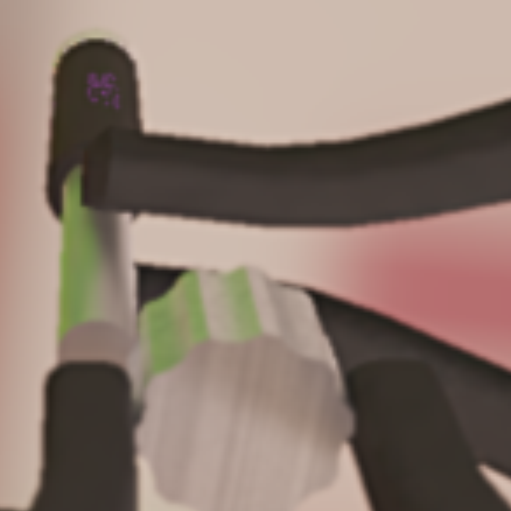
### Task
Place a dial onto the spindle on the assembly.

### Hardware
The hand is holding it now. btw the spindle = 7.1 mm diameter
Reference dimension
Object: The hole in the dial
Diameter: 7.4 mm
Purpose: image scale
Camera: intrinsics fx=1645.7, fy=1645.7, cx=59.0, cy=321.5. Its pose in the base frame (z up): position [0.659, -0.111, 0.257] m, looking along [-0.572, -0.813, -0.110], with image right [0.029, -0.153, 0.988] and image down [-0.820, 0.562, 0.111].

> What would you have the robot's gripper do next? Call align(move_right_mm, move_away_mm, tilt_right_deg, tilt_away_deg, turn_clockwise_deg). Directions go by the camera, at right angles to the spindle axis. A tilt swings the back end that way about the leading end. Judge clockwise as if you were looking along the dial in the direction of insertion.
align(-11.0, -0.5, -1, 1, 0)
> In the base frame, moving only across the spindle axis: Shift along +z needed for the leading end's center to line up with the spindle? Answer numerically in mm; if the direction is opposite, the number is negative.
-10.9
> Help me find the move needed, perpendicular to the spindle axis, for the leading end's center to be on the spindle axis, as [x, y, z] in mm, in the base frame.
[-1.0, 1.6, -10.9]
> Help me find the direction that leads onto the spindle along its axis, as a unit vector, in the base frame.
[-0.17, -0.98, -0.13]
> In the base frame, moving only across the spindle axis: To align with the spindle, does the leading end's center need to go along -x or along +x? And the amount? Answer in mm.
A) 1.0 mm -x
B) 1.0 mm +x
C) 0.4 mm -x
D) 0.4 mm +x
A
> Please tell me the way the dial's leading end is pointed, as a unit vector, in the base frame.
[-0.19, -0.97, -0.14]
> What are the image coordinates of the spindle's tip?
(96, 358)
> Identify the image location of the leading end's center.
(227, 356)
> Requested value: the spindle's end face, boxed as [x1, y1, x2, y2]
[55, 320, 138, 395]
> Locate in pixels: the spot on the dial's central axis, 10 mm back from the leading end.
(238, 410)
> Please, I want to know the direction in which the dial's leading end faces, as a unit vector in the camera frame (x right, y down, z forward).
[0.01, -0.40, 0.91]
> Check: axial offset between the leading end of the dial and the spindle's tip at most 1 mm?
yes
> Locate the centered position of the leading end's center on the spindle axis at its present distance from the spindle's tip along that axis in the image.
(97, 362)
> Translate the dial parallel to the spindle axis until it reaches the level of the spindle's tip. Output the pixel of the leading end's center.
(227, 352)
